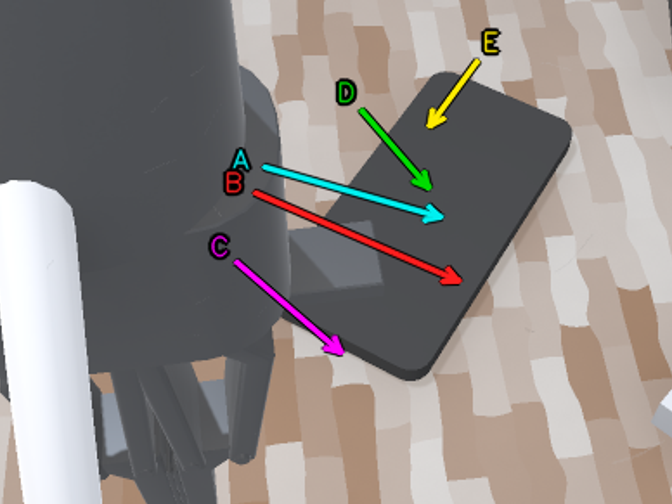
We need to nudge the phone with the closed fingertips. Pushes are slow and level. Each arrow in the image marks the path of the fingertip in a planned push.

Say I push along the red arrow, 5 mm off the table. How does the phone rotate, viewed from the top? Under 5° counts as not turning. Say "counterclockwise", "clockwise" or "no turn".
counterclockwise
